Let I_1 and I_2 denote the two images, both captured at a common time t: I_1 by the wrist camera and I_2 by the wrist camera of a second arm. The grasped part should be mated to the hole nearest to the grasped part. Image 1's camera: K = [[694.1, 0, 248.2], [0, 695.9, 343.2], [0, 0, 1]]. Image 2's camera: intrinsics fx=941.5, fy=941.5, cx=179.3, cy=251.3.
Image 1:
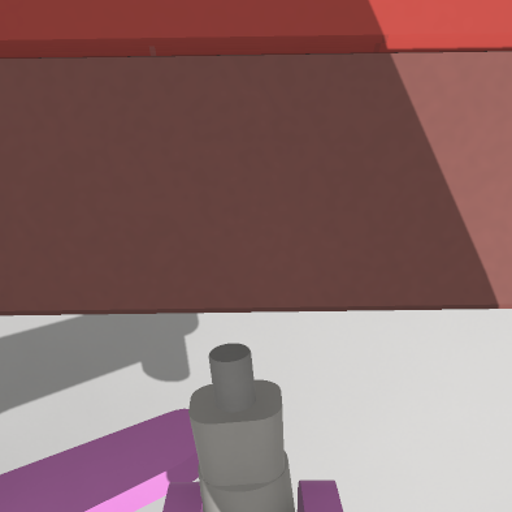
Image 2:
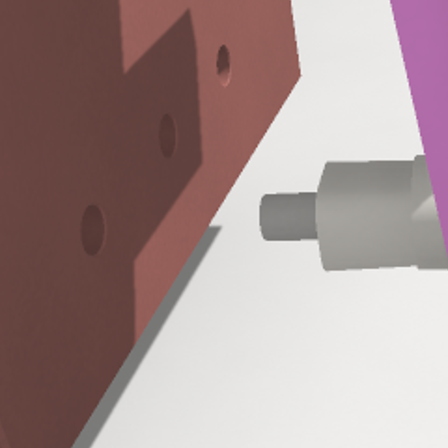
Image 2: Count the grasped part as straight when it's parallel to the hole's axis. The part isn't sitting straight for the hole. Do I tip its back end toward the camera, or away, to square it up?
Toward

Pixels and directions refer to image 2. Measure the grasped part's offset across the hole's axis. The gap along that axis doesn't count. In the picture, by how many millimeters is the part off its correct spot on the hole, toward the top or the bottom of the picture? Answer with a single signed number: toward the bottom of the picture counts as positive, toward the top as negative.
-1.8 mm

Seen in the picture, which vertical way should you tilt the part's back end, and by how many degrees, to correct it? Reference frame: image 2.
Down, 3°

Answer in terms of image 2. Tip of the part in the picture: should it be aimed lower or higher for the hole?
higher

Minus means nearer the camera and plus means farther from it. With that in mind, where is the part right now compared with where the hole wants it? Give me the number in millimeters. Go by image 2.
+2.6 mm

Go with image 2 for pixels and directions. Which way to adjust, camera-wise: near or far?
Near.

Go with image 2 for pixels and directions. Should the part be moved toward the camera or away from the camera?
toward the camera
